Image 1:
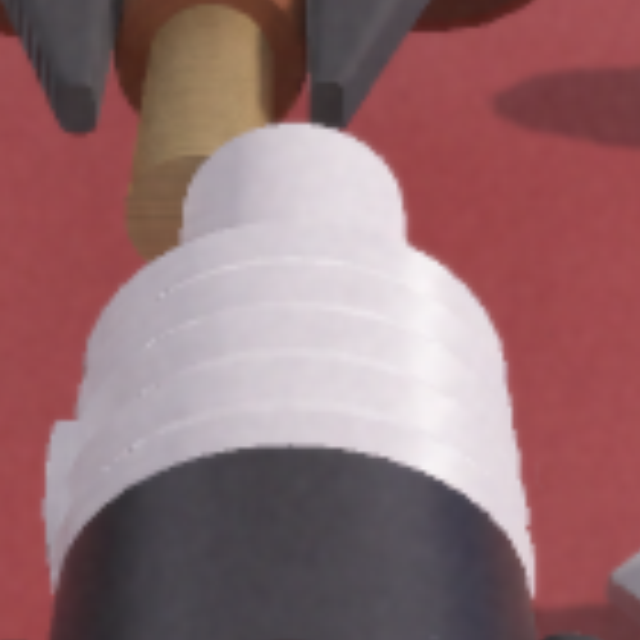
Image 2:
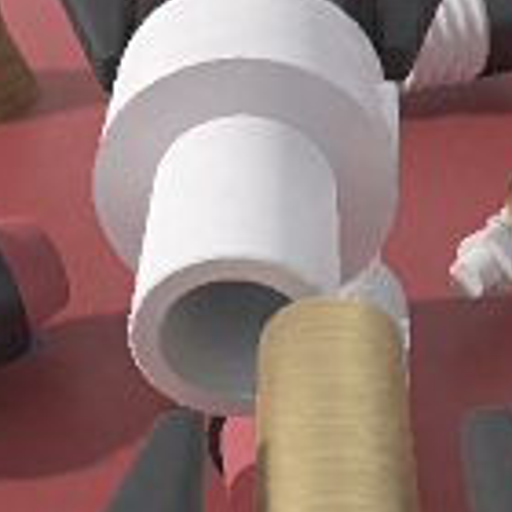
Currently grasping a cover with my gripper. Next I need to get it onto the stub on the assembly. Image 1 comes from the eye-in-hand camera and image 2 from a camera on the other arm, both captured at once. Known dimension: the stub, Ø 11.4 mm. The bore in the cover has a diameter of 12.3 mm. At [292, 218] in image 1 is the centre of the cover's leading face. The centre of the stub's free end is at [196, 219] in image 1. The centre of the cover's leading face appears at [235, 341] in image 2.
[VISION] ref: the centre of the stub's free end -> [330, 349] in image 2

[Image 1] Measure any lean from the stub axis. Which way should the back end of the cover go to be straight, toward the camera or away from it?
Toward the camera, by 2.7°.
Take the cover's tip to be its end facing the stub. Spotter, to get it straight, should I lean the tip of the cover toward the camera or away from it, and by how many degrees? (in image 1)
Away from the camera, 2.7°
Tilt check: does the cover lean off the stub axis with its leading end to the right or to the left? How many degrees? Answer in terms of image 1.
right, 0.1°
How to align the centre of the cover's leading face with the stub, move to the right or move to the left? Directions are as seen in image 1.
left
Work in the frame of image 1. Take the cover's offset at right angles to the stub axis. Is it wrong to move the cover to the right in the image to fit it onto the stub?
Yes
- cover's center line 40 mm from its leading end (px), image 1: [291, 609]
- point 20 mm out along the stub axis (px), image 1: [183, 375]
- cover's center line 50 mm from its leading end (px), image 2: [254, 56]
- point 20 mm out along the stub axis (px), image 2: [325, 200]
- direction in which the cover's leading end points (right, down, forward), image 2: [-0.01, 0.59, -0.80]
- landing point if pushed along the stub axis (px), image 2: [235, 345]
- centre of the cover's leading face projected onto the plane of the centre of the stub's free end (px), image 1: [292, 214]
